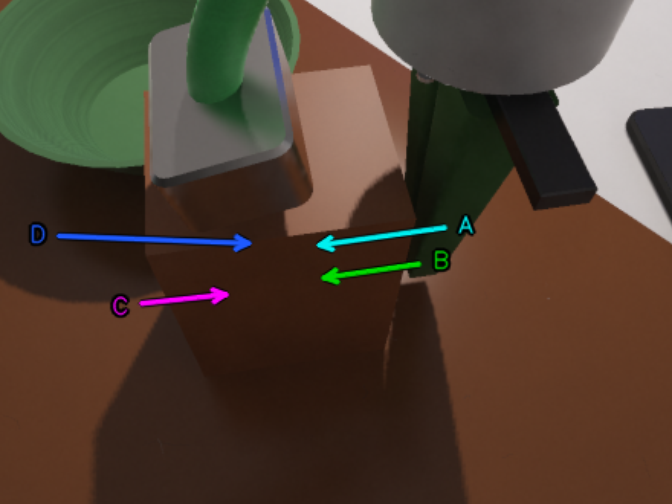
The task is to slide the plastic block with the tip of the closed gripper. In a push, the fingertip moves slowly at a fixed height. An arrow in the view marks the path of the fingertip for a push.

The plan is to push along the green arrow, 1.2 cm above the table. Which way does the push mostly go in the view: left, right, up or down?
left

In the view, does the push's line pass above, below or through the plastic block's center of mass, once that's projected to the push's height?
Through it

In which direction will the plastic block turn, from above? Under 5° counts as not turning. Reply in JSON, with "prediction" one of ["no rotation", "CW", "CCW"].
{"prediction": "no rotation"}
